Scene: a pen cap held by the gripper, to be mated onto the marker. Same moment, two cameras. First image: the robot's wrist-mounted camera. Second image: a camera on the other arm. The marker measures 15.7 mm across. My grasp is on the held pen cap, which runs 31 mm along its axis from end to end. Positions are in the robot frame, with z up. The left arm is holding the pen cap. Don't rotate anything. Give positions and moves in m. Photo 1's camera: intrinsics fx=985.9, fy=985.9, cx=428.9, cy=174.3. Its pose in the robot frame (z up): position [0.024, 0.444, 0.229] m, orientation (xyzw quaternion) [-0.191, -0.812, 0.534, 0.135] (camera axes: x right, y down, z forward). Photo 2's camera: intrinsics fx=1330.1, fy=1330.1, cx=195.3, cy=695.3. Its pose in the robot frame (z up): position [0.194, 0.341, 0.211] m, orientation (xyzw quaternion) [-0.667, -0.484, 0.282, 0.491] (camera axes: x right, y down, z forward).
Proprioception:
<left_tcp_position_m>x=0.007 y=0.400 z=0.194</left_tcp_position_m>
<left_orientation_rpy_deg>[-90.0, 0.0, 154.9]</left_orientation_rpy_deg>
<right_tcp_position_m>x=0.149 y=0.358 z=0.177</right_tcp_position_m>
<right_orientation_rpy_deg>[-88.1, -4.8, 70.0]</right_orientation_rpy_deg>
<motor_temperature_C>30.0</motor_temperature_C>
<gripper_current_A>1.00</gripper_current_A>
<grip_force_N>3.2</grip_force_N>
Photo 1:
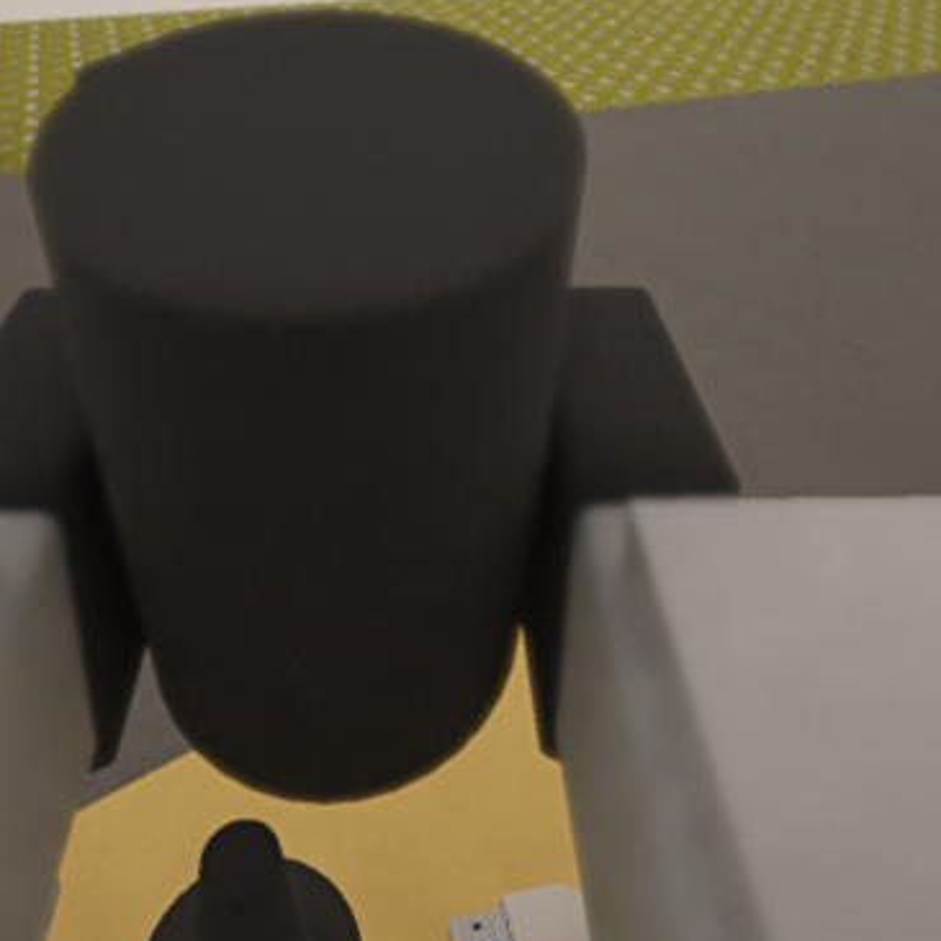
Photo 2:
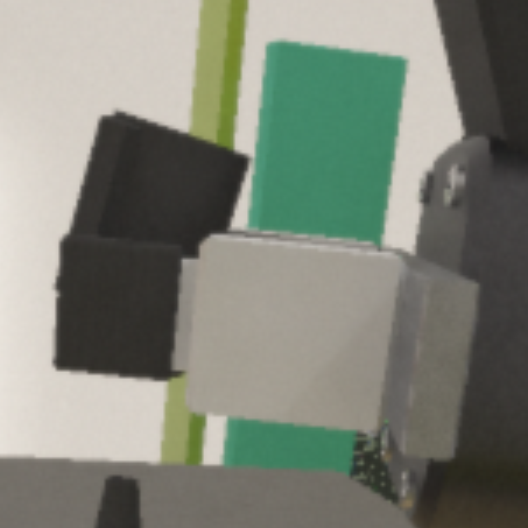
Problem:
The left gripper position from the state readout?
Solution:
x=0.007 y=0.400 z=0.194
